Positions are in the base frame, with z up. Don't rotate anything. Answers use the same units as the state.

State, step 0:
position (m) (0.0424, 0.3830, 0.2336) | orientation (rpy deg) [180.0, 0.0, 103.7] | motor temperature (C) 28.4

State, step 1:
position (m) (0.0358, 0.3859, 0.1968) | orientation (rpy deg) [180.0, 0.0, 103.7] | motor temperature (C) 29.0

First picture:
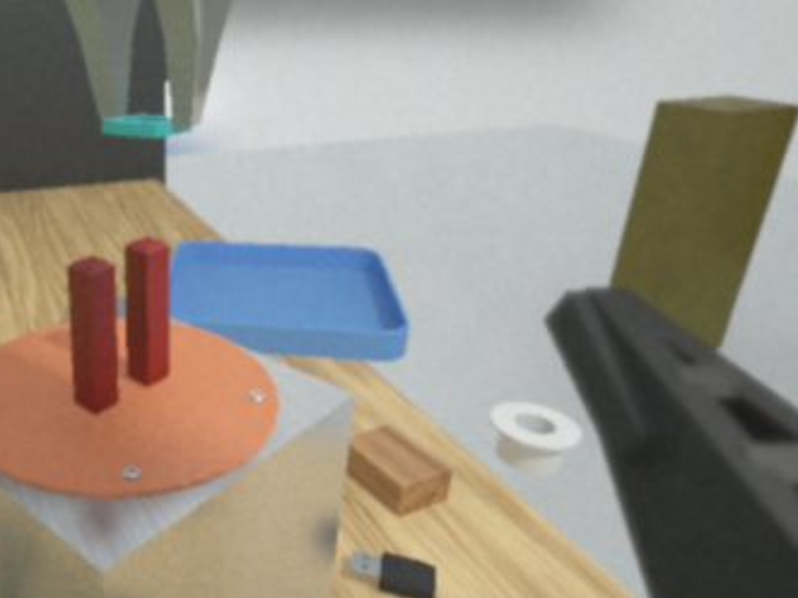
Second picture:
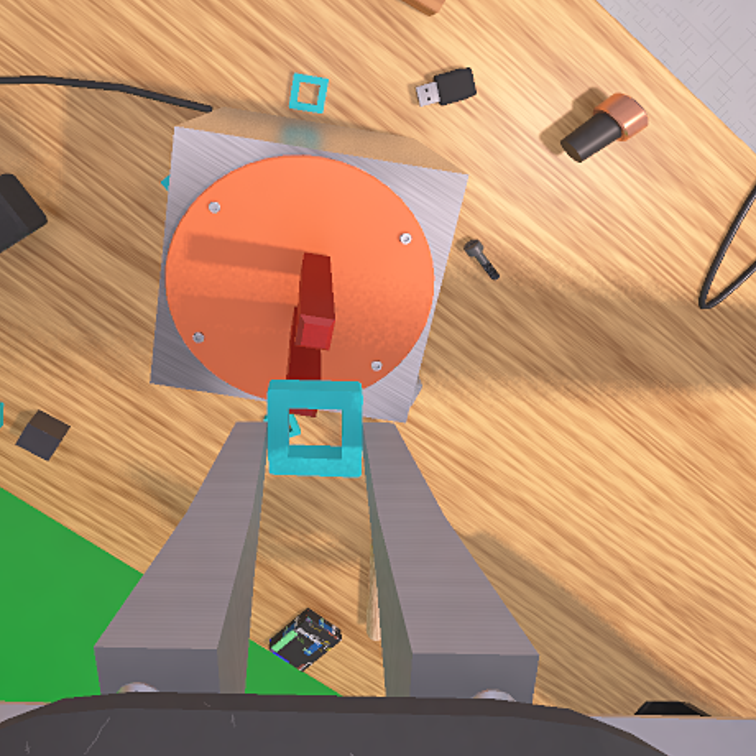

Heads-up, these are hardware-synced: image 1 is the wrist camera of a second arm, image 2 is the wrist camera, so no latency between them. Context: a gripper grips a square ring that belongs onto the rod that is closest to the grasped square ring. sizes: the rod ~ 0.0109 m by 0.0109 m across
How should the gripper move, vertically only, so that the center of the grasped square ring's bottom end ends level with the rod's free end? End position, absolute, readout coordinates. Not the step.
(0.0358, 0.3859, 0.1606)
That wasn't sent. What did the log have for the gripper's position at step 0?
(0.0424, 0.3830, 0.2336)
